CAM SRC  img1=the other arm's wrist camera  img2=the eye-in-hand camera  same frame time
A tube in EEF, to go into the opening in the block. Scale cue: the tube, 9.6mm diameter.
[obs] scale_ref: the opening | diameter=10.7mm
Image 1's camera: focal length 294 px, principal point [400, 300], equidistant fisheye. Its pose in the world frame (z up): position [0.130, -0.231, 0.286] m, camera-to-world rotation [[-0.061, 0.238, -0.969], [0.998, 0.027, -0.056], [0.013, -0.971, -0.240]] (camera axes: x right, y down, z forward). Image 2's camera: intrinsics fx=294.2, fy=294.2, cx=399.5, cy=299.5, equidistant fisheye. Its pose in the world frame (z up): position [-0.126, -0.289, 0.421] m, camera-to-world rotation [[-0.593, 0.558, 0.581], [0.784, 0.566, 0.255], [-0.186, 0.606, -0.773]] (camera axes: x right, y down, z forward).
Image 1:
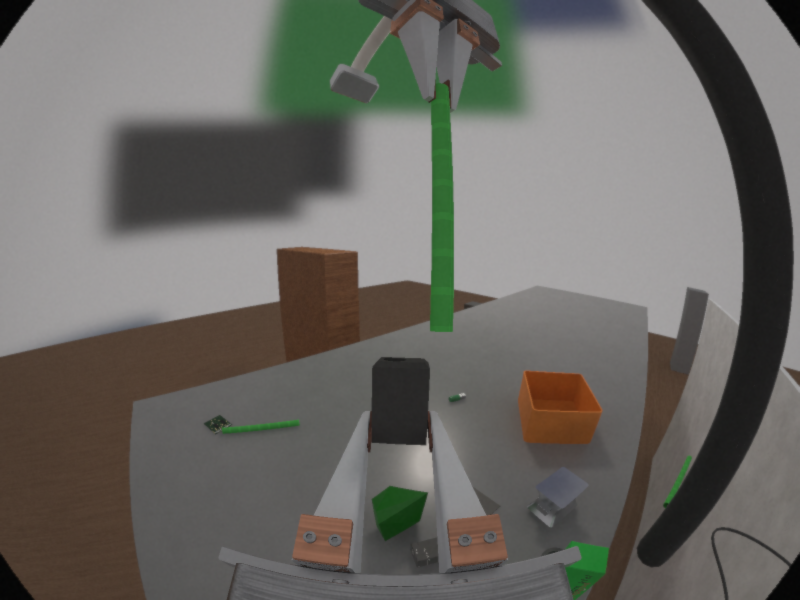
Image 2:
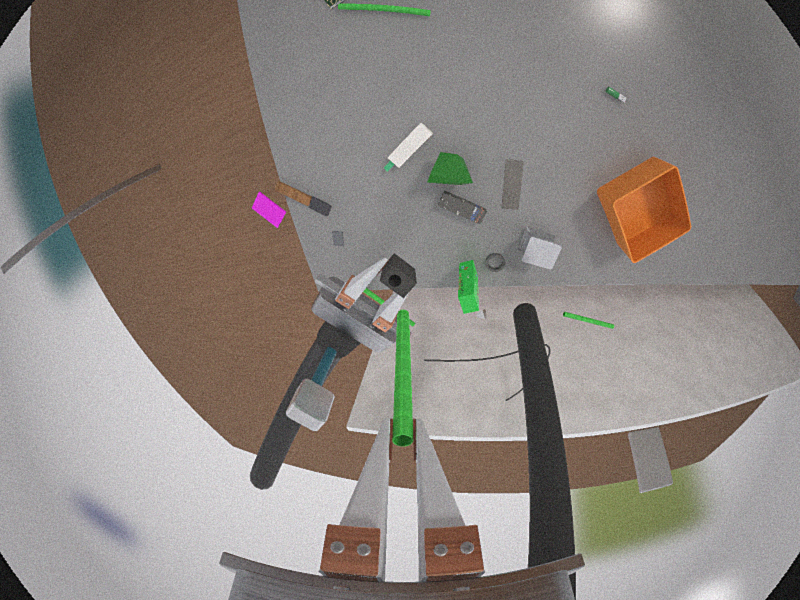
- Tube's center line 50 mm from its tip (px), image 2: [403, 350]
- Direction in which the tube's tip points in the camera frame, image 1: [-0.03, 1.00, -0.05]
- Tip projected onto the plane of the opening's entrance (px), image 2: [403, 306]
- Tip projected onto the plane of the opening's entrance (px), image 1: [439, 366]
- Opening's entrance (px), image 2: [394, 280]
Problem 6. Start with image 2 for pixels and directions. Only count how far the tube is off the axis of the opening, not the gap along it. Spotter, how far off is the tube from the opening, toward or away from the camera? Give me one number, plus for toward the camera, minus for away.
-23 mm
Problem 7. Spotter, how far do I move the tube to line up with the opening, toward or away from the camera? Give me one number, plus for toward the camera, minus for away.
+23 mm
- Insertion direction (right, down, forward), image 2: [0.01, -0.42, 0.91]
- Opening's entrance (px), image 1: [394, 359]
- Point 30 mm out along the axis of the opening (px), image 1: [396, 294]
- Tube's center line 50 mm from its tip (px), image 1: [442, 214]
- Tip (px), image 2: [403, 314]
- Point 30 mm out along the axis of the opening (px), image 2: [393, 295]
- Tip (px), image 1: [441, 331]
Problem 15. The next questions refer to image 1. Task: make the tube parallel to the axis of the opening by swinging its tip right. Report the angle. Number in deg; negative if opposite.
0.0
